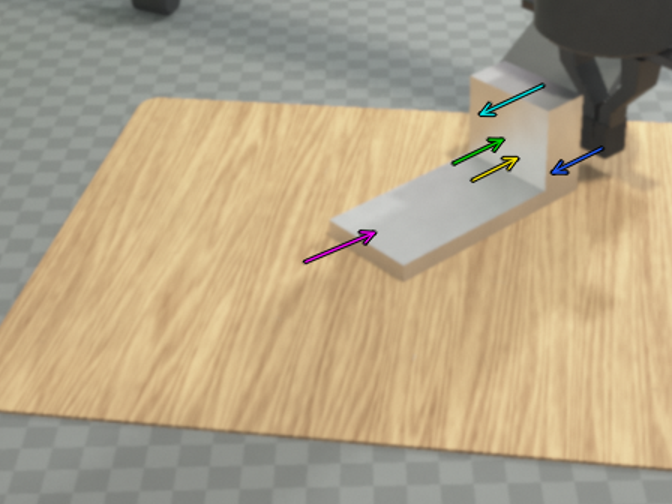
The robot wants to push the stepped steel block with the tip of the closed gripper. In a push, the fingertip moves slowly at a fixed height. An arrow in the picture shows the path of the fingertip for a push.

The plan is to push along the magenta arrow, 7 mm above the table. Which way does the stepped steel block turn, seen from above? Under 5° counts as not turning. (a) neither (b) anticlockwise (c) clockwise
a
